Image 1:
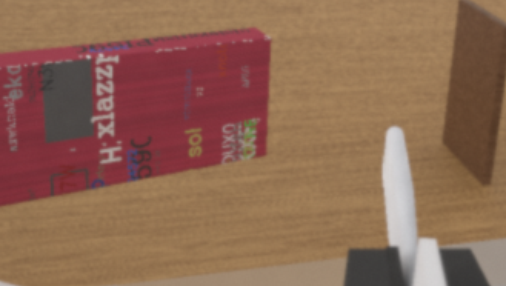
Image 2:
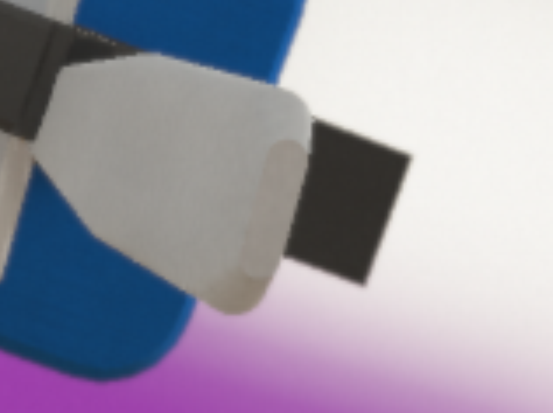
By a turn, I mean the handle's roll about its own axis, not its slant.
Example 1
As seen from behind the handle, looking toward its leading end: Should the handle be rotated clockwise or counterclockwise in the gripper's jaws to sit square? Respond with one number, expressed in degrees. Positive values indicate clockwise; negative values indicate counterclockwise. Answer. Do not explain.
-5
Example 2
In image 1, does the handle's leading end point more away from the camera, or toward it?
away
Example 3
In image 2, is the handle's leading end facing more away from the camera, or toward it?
toward
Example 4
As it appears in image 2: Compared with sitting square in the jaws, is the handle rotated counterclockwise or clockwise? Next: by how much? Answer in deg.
counterclockwise, 5°
